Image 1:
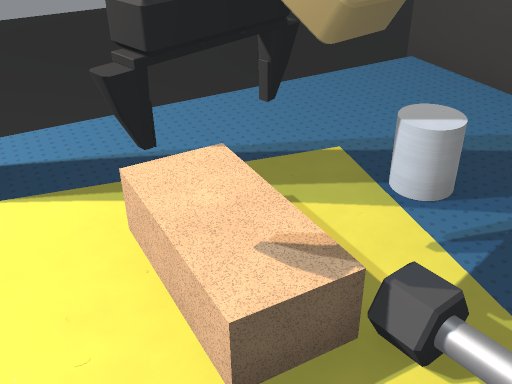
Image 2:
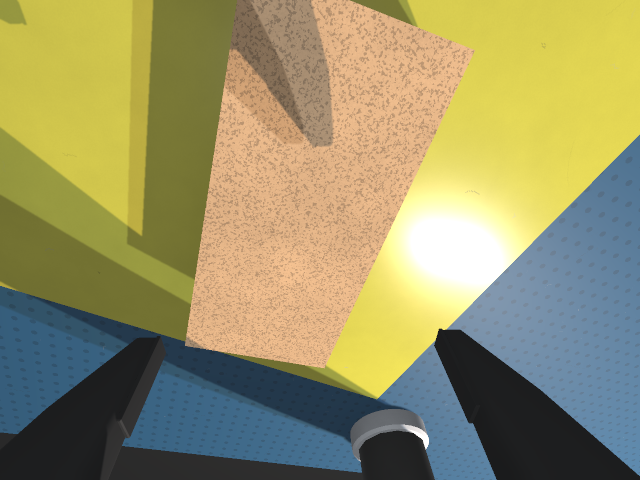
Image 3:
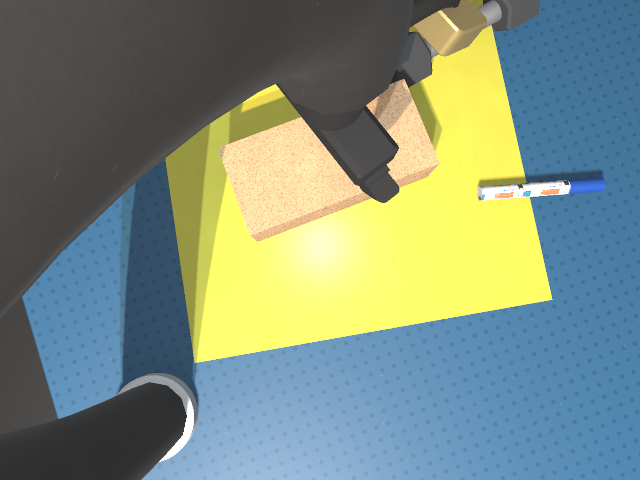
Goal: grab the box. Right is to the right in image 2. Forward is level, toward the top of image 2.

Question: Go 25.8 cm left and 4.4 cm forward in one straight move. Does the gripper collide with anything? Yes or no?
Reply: No
